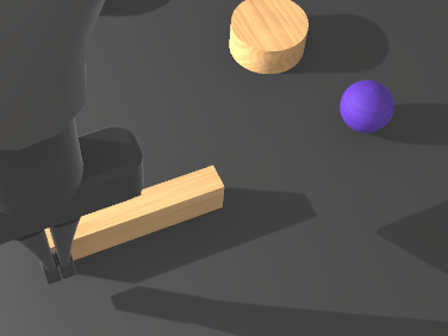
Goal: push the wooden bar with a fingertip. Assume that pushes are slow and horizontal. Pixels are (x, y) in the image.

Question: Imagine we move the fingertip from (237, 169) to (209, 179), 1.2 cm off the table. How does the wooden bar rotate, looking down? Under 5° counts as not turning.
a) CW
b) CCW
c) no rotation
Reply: c
